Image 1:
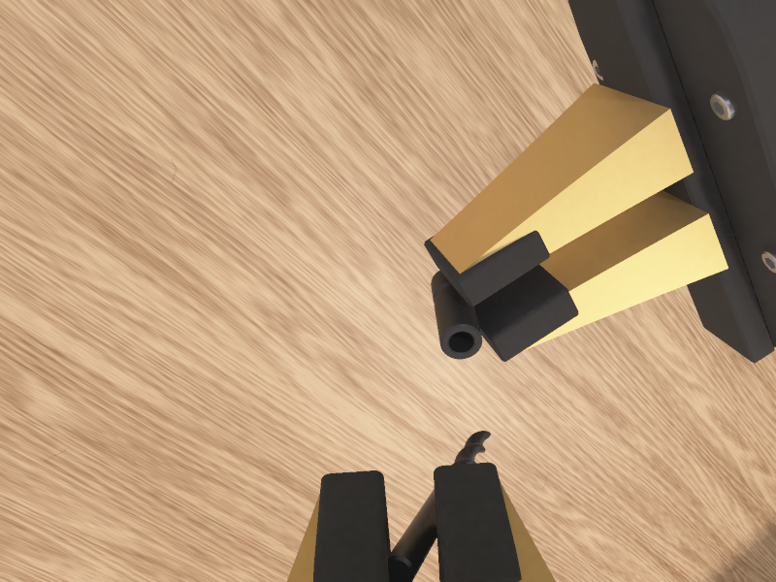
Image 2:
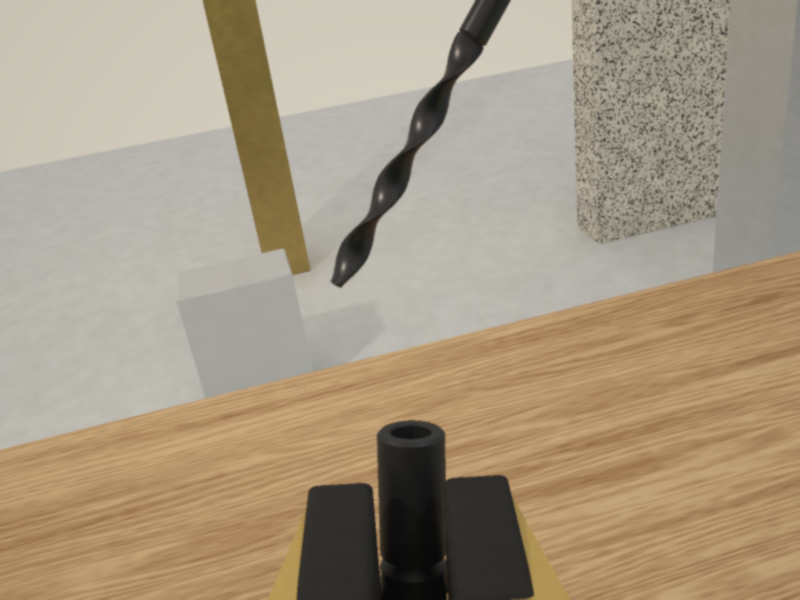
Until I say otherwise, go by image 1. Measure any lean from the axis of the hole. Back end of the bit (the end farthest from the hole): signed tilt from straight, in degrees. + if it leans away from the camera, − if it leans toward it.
-29°
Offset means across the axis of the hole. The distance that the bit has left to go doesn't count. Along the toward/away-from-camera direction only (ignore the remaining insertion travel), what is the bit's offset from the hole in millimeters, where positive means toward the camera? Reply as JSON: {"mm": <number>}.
{"mm": -8}
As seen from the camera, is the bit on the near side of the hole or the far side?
far
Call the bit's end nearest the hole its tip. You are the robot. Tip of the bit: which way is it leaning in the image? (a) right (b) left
a
